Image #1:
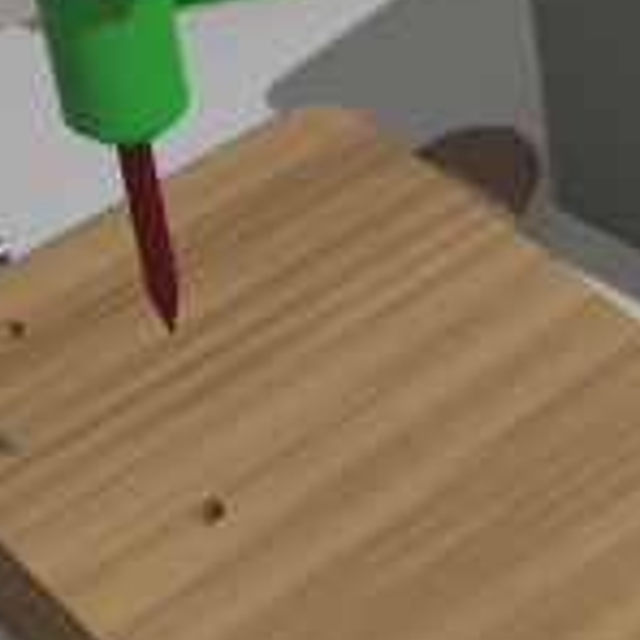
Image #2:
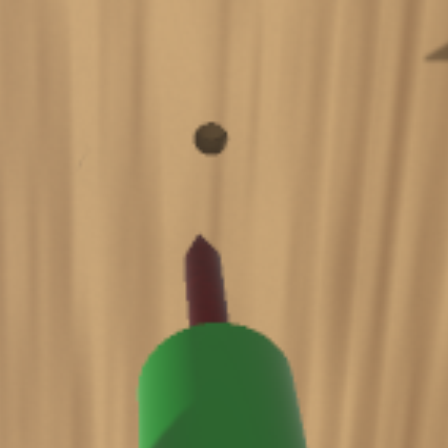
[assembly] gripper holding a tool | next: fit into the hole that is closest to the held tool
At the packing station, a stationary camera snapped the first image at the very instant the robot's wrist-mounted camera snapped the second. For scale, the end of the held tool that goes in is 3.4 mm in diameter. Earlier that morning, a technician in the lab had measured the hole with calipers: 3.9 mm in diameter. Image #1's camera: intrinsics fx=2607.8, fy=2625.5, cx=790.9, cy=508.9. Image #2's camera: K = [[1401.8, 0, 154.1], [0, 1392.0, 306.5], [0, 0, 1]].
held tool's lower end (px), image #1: [172, 331]
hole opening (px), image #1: [206, 512]
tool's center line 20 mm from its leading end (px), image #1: [138, 167]
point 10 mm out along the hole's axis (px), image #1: [189, 448]
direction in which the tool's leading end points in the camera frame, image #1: [0.01, 0.76, 0.65]
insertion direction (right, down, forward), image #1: [0.03, 0.68, 0.73]
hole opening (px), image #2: [210, 139]
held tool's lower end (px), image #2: [199, 236]
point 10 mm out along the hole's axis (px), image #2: [209, 167]
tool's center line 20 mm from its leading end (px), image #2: [211, 343]
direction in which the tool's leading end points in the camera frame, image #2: [-0.02, -0.49, 0.87]
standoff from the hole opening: 27 mm
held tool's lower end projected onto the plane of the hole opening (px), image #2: [205, 150]
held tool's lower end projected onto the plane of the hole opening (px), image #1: [219, 508]
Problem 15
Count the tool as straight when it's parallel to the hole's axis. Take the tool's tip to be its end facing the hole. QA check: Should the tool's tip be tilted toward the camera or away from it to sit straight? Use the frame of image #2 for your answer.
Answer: The tip should be tilted 5.0° away from the camera.
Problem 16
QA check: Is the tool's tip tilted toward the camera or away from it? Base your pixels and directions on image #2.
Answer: The tip is tilted 5.0° toward the camera.
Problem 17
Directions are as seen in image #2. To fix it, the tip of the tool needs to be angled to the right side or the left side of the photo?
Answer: It needs to be angled to the right side.
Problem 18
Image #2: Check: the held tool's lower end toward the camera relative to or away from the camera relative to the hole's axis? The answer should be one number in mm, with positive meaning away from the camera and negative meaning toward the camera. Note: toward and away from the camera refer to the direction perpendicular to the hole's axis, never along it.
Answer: 1
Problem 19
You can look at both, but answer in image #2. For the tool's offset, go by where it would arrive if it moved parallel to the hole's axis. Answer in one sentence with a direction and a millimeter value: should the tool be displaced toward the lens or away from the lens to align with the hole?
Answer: It should be displaced 1 mm toward the lens.
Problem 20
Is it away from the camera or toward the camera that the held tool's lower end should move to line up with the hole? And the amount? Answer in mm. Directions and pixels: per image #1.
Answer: 0 mm
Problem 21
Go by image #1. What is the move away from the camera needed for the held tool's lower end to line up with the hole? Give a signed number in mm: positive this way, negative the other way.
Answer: 0
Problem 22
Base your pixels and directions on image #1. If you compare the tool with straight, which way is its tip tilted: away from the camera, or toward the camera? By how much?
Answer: Toward the camera, 5.9 degrees
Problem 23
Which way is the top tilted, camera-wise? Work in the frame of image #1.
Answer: Away from the camera.
